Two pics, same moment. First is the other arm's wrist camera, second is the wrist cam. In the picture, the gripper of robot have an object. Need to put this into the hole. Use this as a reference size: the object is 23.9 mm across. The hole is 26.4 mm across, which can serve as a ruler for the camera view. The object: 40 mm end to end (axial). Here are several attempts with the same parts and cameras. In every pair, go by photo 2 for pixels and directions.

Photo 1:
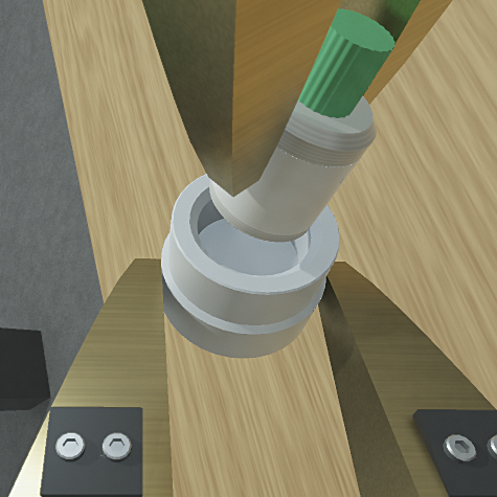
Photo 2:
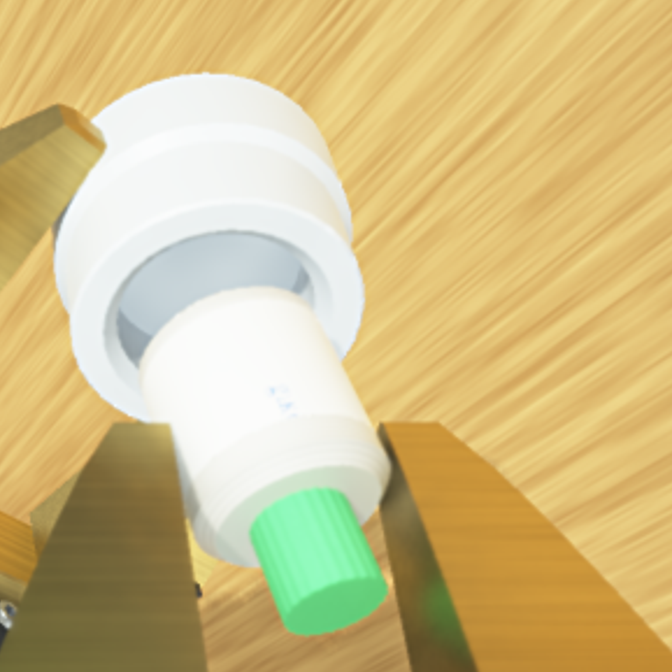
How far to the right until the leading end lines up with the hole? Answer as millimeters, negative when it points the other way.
0
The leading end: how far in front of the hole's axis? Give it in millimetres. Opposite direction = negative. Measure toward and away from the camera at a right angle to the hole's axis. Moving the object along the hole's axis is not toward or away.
1

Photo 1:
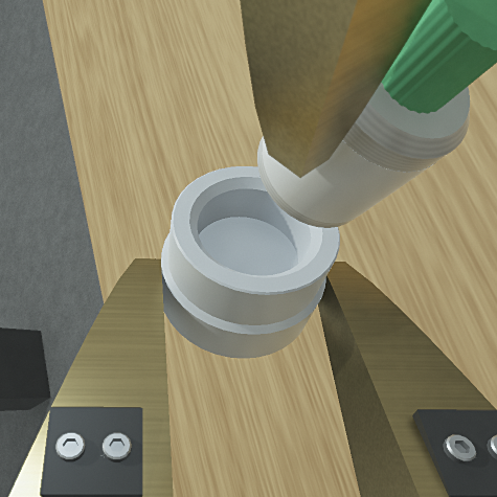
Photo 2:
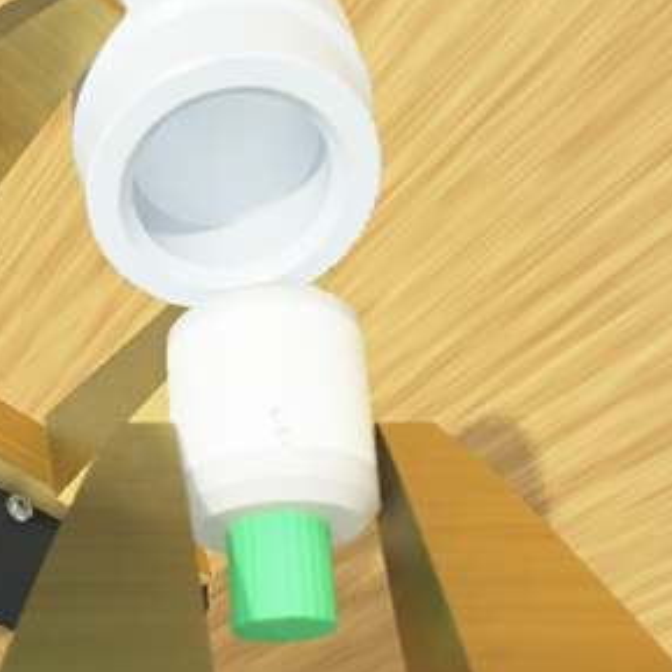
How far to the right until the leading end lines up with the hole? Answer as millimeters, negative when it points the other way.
0
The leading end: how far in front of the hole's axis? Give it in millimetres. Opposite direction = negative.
-7

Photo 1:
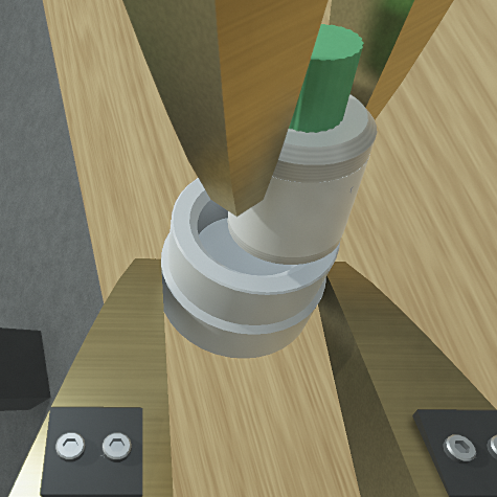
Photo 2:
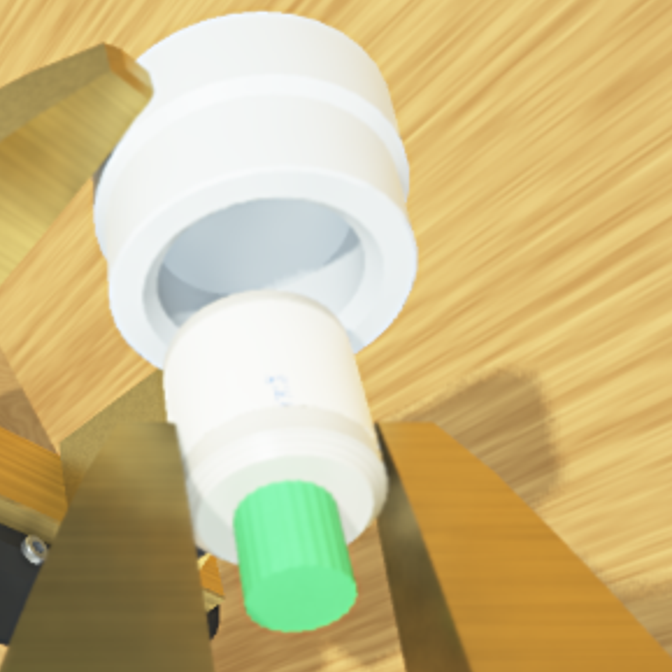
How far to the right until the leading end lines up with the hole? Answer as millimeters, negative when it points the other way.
2
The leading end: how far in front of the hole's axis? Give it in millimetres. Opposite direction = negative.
-7

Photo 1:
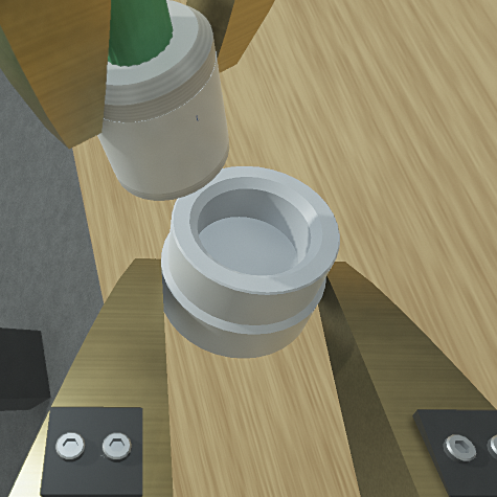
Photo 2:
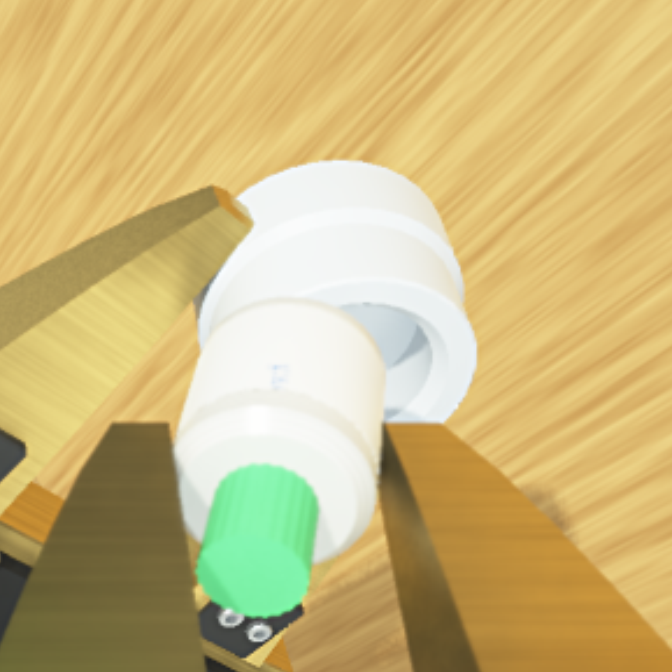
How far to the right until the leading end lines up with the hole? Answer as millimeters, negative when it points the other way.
7
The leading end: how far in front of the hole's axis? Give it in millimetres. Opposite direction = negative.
19

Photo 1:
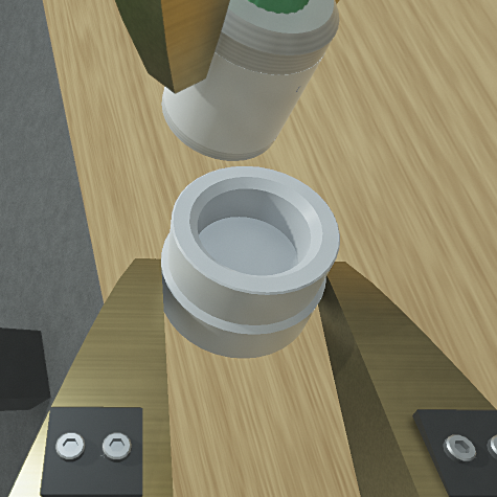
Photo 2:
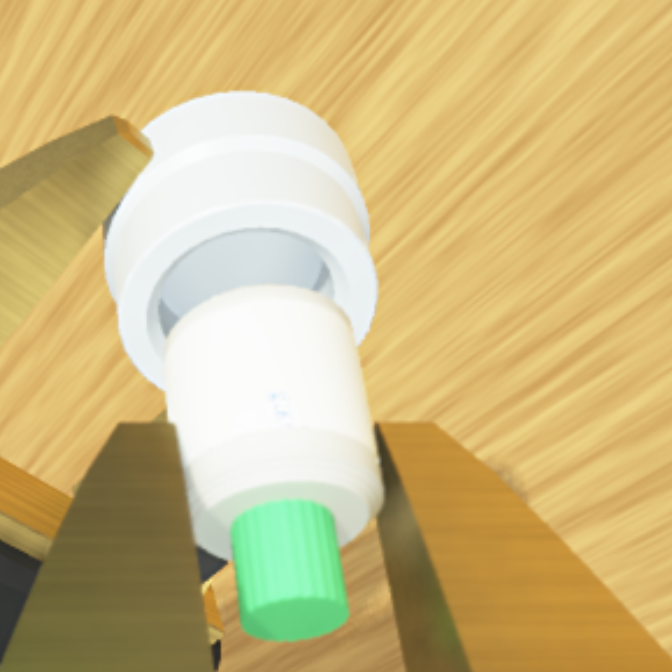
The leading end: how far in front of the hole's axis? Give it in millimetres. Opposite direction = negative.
14

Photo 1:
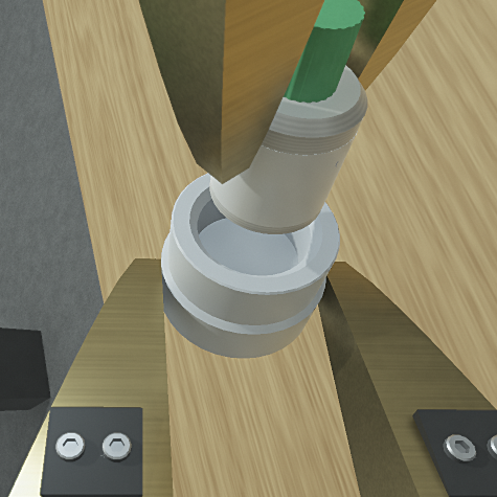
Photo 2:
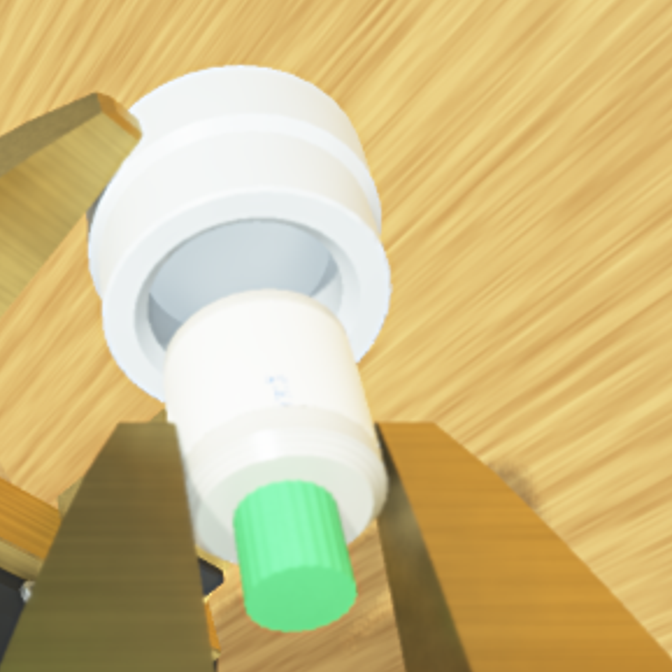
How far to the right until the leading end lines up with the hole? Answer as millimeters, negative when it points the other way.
0
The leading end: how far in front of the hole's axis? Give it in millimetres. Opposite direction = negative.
0
